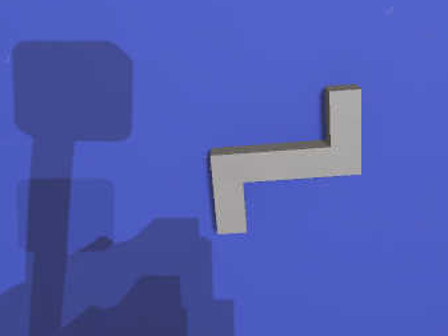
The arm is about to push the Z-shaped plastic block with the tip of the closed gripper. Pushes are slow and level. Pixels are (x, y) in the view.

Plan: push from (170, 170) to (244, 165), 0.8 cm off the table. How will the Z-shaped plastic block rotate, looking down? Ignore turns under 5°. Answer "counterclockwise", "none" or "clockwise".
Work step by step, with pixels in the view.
In the view, it goes mostly right.
The center of mass is at (285, 160).
The push's line passes through the center of mass.
Pushing right, through the center of mass, slides it with almost no turn.
Answer: none
